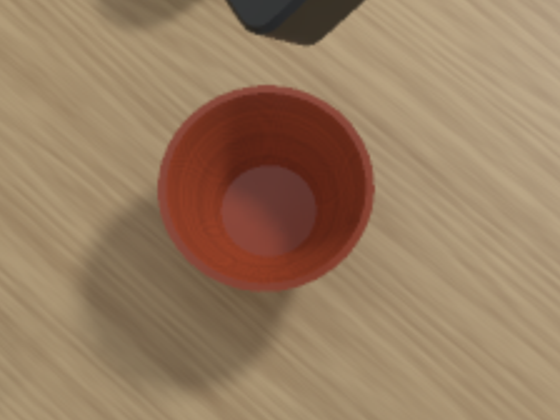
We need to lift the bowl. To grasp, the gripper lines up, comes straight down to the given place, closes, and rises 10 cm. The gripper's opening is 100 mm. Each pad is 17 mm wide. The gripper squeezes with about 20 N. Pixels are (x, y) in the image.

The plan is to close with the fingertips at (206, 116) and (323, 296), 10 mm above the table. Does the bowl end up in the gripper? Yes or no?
Yes
